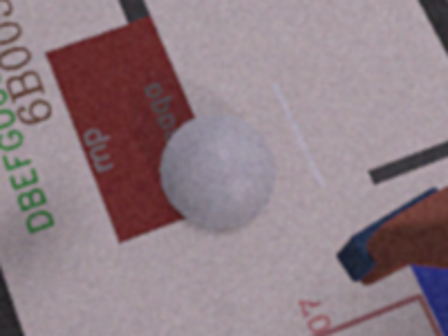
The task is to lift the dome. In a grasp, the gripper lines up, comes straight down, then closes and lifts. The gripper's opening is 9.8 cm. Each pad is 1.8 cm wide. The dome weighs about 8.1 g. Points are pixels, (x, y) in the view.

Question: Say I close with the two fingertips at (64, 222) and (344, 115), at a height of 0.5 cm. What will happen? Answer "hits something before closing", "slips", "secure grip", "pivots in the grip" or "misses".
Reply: secure grip
